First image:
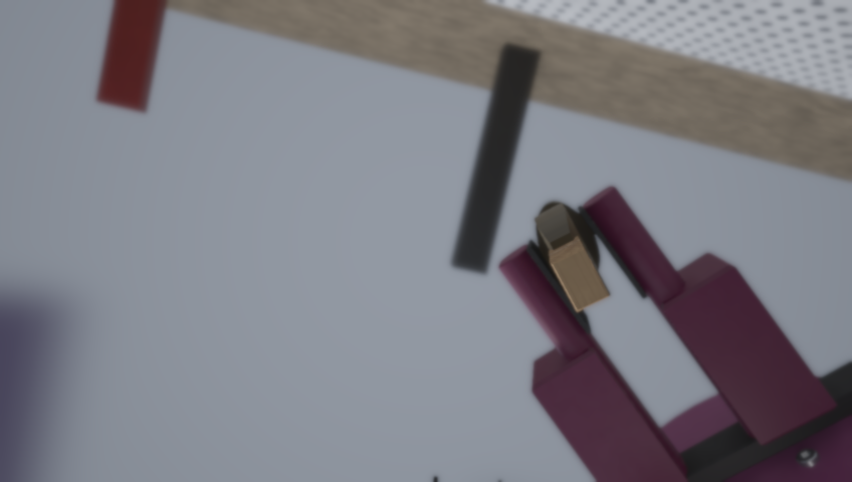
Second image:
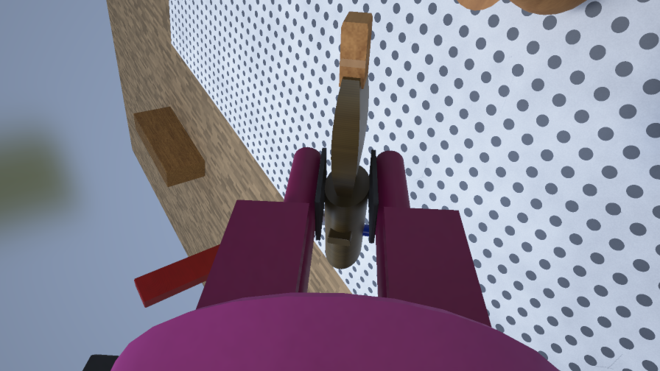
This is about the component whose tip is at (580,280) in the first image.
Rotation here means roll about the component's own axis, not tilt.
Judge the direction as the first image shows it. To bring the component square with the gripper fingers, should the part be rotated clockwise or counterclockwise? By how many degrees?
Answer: 7° counterclockwise
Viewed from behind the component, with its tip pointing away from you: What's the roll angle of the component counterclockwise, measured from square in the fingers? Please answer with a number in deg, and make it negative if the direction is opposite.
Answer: 7
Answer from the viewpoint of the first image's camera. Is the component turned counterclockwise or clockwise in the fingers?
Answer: clockwise
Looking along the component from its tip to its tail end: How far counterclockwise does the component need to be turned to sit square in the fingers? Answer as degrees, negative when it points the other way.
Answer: 7
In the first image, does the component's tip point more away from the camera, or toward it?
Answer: toward
